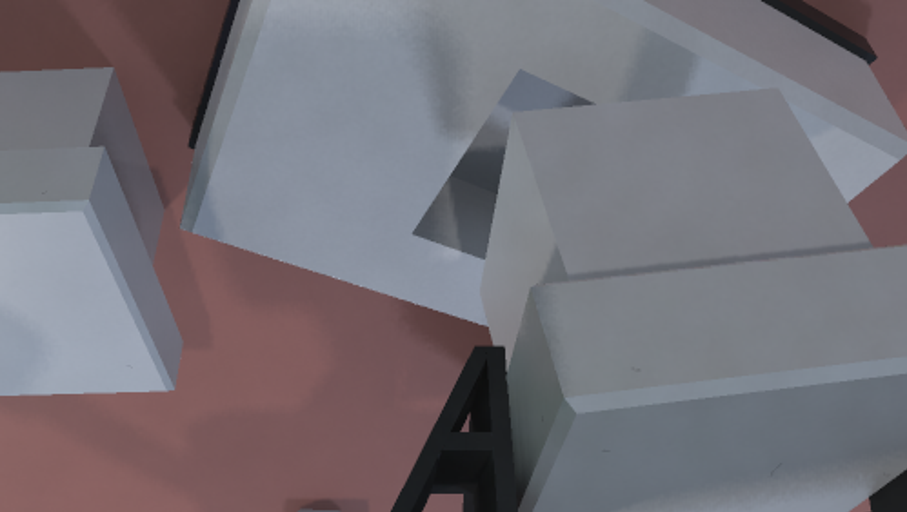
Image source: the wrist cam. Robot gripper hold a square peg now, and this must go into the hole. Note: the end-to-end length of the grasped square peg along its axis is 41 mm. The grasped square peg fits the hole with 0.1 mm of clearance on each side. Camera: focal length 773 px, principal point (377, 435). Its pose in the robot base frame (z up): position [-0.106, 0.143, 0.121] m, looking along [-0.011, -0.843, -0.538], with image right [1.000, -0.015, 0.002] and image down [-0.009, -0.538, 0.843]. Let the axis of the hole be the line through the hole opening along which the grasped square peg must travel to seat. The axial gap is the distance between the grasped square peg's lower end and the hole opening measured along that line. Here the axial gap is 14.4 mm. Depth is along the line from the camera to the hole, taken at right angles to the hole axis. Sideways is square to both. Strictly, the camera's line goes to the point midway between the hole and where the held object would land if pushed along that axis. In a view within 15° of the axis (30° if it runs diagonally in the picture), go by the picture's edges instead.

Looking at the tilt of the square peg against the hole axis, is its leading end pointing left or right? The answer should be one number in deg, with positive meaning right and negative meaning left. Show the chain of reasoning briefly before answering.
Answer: Leading end at (610, 202)
30 mm back along its center line: (688, 399)
If it were straight, that would be at (655, 392)
The difference has a component of 31.6 px right
At about 9.85 px/mm, that's 31.6 / 9.85 = 3.2 mm
Its rear end leans asin(3.2 / 30) = 6° that way, so its leading end points left
=> -6
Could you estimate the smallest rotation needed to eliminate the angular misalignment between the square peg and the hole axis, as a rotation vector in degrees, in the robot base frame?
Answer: [-4, -8, 0]
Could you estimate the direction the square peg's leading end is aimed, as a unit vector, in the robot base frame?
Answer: [-0.14, 0.06, -0.99]
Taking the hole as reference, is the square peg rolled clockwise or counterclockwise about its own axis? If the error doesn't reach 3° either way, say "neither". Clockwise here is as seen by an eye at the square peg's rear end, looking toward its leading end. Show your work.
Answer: Across its leading end, its midline runs from (493, 214) to (724, 190)
Matched to the hole, that would run from (512, 174) to (696, 227)
So it's rolled about 25° counterclockwise
=> counterclockwise
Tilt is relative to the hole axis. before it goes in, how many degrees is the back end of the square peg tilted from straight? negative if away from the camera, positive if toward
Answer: -6°
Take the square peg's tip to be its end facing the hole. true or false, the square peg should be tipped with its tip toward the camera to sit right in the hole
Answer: false
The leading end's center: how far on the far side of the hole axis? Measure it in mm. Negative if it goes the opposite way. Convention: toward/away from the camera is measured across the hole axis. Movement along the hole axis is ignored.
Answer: -8.9
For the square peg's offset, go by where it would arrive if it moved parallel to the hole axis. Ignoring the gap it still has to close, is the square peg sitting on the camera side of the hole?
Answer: Yes
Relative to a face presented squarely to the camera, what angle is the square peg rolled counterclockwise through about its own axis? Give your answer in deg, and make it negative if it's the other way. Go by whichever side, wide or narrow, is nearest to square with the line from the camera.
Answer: -29
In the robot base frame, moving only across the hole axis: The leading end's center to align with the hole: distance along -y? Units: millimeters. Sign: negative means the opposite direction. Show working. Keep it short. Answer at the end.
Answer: Move right ≈ -7.7 mm, along [0.94, 0.34, 0.00]
Move farther from the camera ≈ 8.9 mm, along [0.34, -0.94, 0.00]
y: -7.7 × 0.34 + 8.9 × -0.94 = -11.0 mm
=> +11.0
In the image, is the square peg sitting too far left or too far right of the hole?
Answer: Right
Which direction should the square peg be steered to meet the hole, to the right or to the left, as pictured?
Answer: It should be steered to the left.
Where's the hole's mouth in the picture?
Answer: (549, 195)
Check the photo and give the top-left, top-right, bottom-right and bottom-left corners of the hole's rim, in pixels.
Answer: (519, 68), (702, 153), (570, 290), (411, 234)
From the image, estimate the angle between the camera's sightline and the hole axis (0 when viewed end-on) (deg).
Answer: 42°
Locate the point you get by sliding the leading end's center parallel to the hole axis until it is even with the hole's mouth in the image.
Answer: (593, 131)
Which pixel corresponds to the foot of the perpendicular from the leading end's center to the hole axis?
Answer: (561, 265)
